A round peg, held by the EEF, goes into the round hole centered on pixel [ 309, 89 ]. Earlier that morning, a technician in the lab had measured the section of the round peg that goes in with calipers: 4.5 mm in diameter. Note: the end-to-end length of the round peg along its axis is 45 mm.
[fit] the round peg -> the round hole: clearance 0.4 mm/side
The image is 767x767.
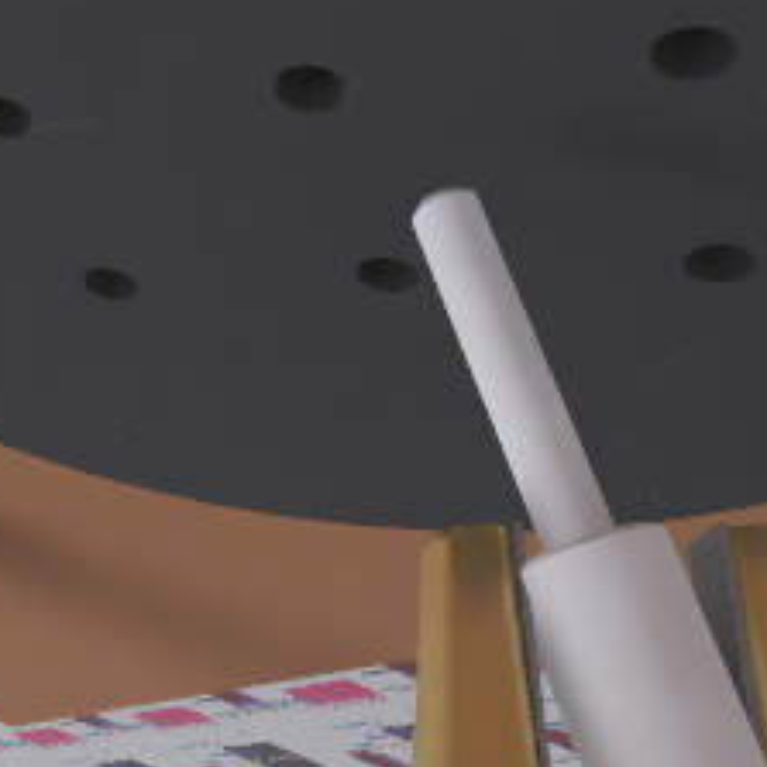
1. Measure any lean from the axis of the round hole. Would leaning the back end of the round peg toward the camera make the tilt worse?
No

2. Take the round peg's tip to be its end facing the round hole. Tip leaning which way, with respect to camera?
Toward the camera.

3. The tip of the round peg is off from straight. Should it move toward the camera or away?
away

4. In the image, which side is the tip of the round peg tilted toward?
Left

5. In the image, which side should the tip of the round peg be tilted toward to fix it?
Right

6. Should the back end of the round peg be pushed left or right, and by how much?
Left, 29°

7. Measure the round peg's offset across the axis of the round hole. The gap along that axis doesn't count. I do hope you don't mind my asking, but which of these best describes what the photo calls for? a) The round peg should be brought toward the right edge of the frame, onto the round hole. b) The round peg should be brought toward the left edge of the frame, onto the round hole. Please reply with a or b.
b
